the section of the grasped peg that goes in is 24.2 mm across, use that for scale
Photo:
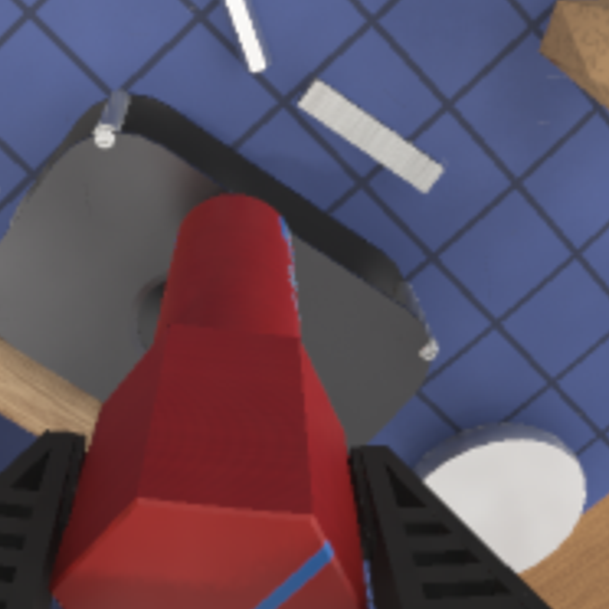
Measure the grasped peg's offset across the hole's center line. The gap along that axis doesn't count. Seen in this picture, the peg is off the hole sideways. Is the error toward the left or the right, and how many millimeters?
Toward the right, 8.9 mm
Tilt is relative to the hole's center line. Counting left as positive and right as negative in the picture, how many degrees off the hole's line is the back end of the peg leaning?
2.5°
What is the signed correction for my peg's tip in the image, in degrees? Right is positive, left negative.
-2.5°
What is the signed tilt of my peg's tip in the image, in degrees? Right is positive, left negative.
2.5°
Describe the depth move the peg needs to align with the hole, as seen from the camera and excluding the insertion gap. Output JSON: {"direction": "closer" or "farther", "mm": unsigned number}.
{"direction": "farther", "mm": 23.0}
